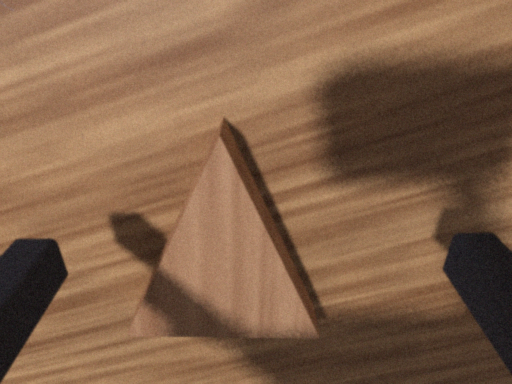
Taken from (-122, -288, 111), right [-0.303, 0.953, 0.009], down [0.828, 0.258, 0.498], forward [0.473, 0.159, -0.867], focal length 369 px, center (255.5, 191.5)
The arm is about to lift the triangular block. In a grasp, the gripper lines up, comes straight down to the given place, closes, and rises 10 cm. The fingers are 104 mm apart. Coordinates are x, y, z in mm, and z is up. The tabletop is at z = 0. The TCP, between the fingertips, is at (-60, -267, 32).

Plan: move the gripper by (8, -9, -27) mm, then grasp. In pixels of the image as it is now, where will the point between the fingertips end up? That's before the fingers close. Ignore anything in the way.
(223, 213)

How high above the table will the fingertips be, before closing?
5 mm

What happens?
It's held firmly, and lifts cleanly.
